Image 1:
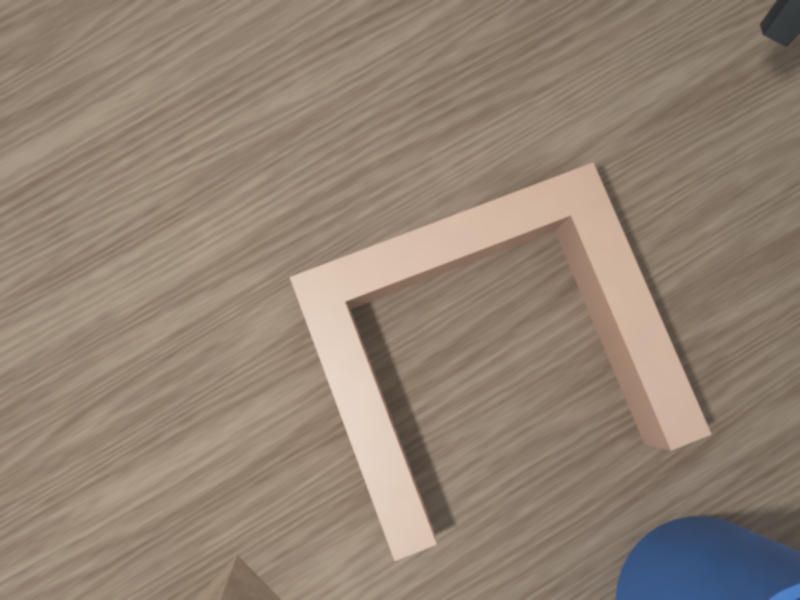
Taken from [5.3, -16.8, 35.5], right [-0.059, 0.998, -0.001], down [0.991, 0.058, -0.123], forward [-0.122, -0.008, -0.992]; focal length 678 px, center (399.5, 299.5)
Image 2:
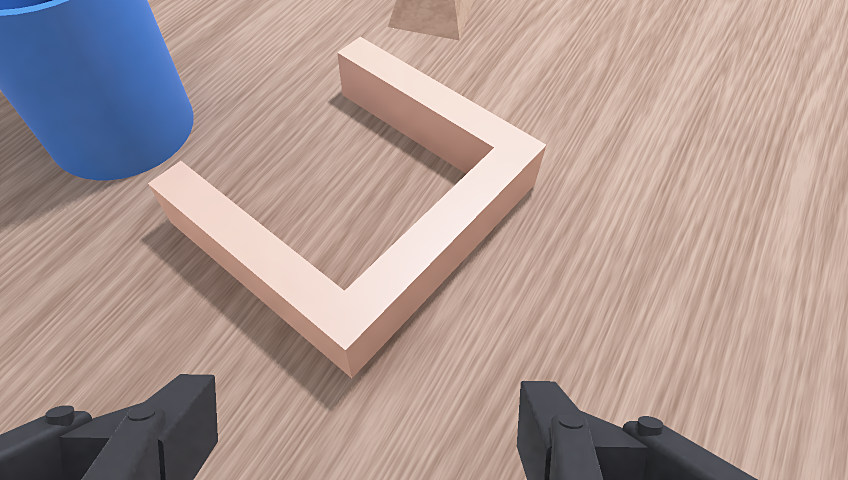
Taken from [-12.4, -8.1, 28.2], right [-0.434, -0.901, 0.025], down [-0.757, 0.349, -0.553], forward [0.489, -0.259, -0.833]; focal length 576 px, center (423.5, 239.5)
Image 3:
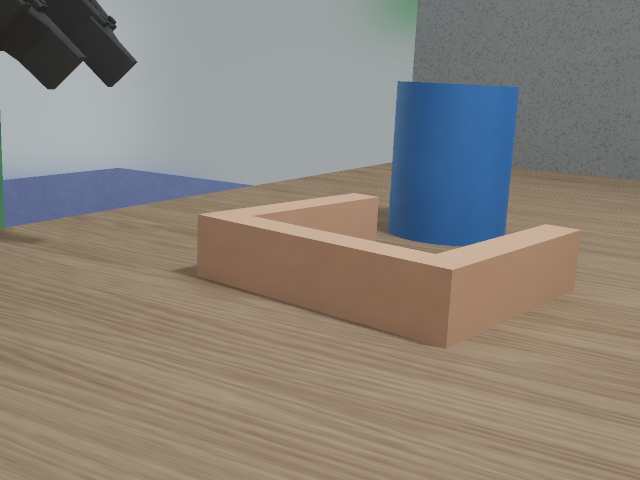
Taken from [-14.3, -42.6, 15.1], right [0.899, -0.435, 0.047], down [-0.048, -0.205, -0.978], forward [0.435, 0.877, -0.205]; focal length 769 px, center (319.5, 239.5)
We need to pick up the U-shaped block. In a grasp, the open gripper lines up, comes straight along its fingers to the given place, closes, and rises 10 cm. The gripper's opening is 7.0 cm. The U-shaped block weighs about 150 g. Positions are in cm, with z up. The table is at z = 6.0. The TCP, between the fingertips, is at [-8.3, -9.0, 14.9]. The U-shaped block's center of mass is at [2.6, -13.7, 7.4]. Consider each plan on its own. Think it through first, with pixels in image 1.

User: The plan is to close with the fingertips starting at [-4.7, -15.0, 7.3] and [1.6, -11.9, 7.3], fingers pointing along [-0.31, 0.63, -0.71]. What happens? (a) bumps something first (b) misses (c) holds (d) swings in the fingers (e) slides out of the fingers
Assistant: Open fingertips: [456, 153] and [522, 301]
Their height above the table: 1.3 cm
Way in: clear.
The fingers overlap it by 3.1 cm from their tips.
Width at the pads: 1.7 cm
Once gripped, the pads press on it head-on.
Weight: about 150 g
Center of mass: [479, 323]
The pads can hold that.
Answer: c

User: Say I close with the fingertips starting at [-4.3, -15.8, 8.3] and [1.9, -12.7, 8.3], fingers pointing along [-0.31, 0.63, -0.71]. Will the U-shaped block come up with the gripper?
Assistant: Open fingertips: [439, 152] and [508, 306]
Their height above the table: 2.3 cm
Way in: clear.
The fingers overlap it by 1.6 cm from their tips.
Width at the pads: 1.7 cm
Once gripped, the pads press on it head-on.
Weight: about 150 g
Center of mass: [479, 323]
The pads can hold that.
Answer: Yes

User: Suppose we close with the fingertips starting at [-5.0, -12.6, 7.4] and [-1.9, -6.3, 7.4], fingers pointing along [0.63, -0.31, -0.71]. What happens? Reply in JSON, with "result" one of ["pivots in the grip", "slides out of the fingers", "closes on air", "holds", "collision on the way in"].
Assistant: Open fingertips: [513, 148] and [658, 227]
Their height above the table: 1.4 cm
Way in: clear.
The fingers overlap it by 1.4 cm from their tips.
They meet a corner or a slope.
That's too steep for friction to hold.
Answer: {"result": "slides out of the fingers"}

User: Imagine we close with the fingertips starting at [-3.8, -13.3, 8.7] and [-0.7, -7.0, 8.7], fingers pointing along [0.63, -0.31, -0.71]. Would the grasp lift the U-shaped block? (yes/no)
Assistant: Open fingertips: [500, 165] and [652, 249]
Their height above the table: 2.7 cm
Way in: clear.
The fingers overlap it by 1.1 cm from their tips.
They meet a corner or a slope.
That's too steep for friction to hold.
Answer: no

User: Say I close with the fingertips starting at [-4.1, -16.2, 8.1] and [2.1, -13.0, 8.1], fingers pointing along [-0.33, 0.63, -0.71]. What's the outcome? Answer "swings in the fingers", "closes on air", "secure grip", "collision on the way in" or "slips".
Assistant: Open fingertips: [428, 159] and [499, 311]
Their height above the table: 2.1 cm
Way in: clear.
The fingers overlap it by 2.0 cm from their tips.
Width at the pads: 1.8 cm
Once gripped, the pads press on it head-on.
Weight: about 150 g
Center of mass: [479, 323]
The pads can hold that.
Answer: secure grip
